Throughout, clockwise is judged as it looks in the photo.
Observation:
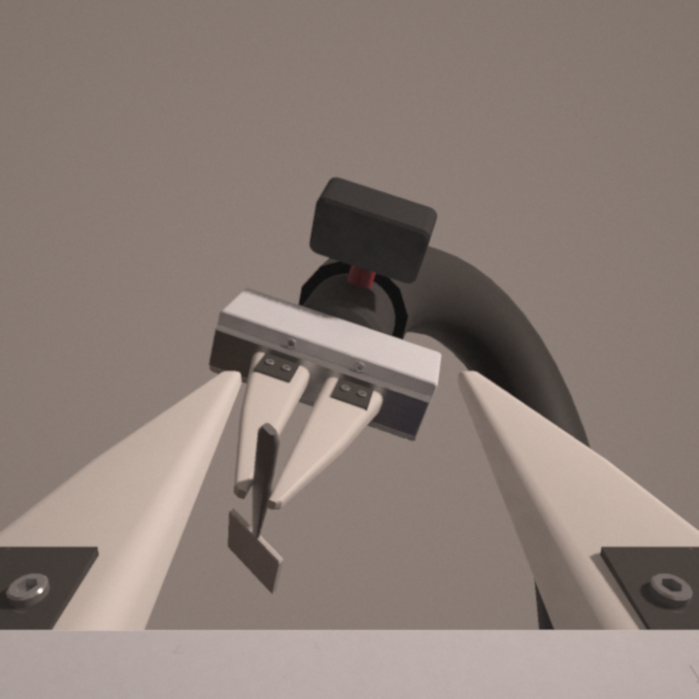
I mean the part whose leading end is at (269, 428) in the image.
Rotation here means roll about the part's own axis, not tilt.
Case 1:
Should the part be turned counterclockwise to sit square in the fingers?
Yes
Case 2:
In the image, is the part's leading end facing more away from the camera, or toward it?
Toward
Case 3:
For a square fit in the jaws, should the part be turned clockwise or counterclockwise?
Counterclockwise
